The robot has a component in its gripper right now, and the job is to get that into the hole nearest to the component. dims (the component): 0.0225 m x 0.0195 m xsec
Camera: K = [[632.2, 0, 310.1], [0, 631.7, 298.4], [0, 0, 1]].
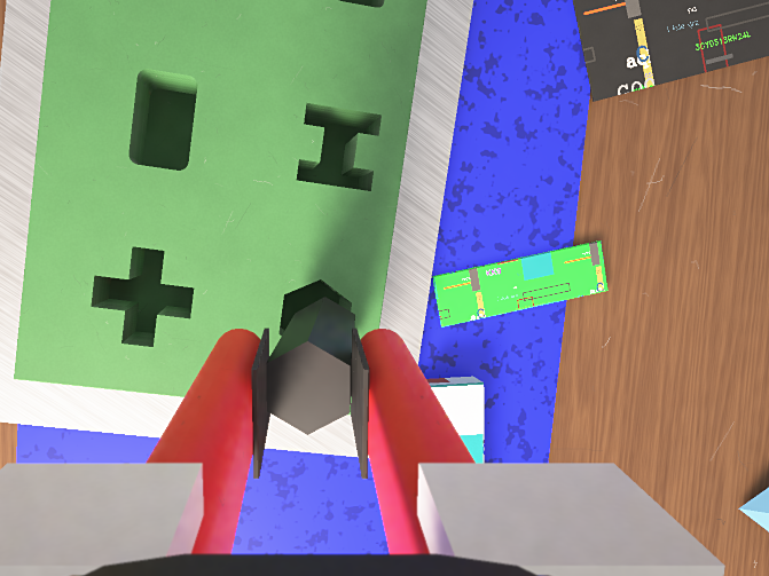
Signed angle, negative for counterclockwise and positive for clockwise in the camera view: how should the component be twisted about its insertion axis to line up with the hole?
8°
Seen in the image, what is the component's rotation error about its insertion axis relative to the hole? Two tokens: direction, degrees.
anticlockwise 8
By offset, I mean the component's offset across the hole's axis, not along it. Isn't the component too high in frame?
No
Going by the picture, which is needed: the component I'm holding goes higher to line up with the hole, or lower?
higher
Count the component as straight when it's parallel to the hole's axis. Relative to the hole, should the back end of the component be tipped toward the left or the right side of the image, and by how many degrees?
Toward the right side, 11 degrees
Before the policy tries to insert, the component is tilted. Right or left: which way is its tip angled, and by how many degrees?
Right, 11 degrees
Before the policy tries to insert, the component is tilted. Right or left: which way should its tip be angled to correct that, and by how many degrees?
Left, 11 degrees
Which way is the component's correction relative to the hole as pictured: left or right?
Left
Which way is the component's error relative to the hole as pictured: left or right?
Right
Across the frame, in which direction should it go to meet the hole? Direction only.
left
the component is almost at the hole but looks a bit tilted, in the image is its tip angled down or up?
its tip is angled up.
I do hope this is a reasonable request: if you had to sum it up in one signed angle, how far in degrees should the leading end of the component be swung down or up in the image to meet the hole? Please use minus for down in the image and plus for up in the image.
-4°
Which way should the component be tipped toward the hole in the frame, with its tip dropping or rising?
dropping
